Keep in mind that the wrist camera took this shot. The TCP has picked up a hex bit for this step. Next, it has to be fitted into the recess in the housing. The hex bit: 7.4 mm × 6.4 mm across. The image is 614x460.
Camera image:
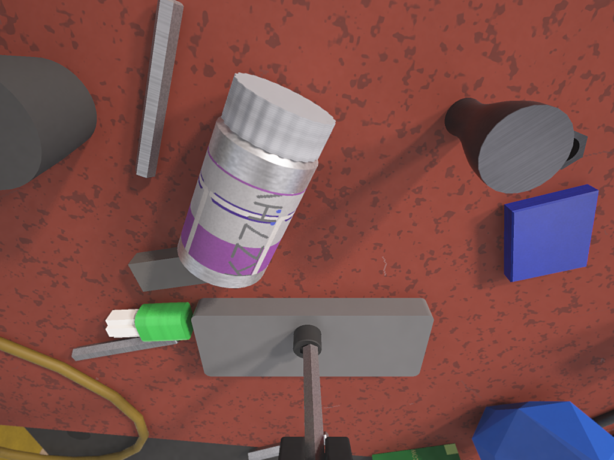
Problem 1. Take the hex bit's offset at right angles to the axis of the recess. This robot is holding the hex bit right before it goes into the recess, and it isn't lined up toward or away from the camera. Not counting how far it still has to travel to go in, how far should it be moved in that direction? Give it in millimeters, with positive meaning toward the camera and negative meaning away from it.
-2 mm

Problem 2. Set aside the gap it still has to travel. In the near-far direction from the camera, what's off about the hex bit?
It's too near the camera.

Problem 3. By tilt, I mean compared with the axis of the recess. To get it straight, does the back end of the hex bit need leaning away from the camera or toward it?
Away from the camera

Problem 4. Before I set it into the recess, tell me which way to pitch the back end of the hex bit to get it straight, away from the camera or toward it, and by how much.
Away from the camera by 3°

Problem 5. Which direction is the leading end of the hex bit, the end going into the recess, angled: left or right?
left

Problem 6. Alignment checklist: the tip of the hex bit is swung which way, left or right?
left

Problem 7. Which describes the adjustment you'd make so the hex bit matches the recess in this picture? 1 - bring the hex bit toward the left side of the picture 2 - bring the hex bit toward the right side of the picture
1

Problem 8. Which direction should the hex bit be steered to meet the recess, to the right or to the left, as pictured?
It should be steered to the left.

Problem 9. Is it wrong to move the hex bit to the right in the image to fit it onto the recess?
Yes
